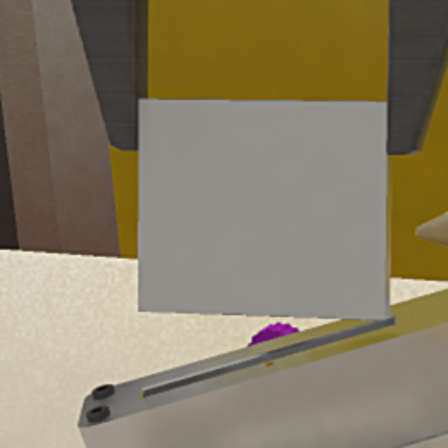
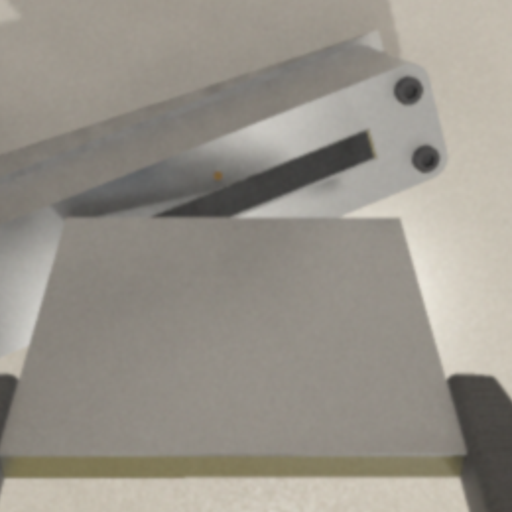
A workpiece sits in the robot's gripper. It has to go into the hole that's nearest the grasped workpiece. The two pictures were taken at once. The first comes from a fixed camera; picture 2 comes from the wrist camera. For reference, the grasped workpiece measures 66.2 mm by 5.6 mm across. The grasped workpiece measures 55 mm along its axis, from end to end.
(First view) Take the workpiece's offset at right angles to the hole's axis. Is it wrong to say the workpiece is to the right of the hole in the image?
No

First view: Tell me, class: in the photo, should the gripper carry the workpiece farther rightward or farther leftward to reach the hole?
It should carry it farther leftward.

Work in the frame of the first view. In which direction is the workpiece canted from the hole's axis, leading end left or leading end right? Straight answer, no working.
Left

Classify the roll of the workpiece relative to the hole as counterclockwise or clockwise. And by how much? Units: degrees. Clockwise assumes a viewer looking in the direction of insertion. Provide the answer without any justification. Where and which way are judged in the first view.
Clockwise, 17 degrees

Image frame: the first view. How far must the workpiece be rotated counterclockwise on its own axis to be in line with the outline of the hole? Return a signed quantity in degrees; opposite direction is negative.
+17

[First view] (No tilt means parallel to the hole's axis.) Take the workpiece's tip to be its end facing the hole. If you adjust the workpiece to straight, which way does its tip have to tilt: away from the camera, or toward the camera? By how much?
Away from the camera, 11 degrees

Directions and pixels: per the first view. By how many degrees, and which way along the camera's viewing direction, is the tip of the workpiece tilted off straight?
11° toward the camera

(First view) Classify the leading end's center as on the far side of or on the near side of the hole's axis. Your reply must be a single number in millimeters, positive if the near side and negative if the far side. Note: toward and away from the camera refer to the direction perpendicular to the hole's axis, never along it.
-0.8
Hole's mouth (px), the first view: (269, 356)
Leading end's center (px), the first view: (262, 315)
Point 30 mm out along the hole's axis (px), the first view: (235, 249)
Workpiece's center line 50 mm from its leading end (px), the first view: (264, 121)
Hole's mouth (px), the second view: (228, 203)
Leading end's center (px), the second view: (233, 227)
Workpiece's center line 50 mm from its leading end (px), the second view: (233, 435)
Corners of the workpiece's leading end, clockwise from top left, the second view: (66, 216), (400, 217), (396, 239), (69, 238)
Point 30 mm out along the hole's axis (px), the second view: (263, 258)
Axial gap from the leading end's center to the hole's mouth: 10.8 mm
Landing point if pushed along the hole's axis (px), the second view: (222, 209)
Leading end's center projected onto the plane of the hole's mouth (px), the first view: (274, 353)

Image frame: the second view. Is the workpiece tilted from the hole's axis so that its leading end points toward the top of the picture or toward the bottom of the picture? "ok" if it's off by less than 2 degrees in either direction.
Up

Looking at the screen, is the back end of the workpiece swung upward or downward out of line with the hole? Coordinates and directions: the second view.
downward

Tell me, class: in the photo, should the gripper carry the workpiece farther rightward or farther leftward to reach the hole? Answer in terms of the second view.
It should carry it farther rightward.

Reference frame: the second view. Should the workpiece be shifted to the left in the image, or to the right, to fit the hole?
It should be shifted to the right.
